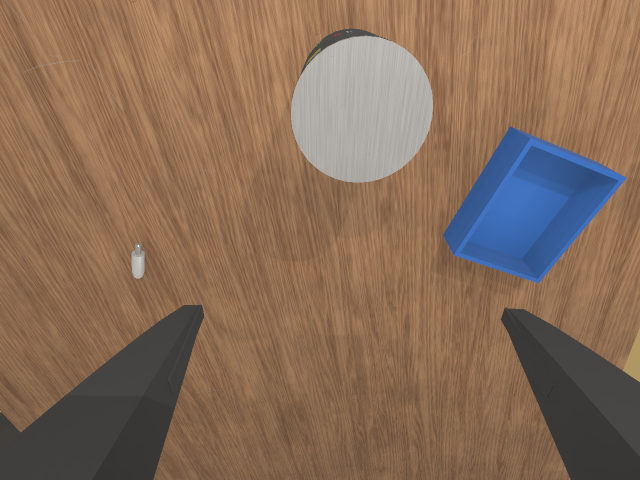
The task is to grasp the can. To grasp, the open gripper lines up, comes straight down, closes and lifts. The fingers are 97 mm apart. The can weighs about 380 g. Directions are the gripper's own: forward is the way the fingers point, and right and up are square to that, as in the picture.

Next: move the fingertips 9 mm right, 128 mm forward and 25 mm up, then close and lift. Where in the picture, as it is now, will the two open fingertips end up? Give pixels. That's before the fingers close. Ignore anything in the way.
(273, 129) and (440, 131)

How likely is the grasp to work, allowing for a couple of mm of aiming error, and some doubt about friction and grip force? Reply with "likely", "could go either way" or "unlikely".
likely
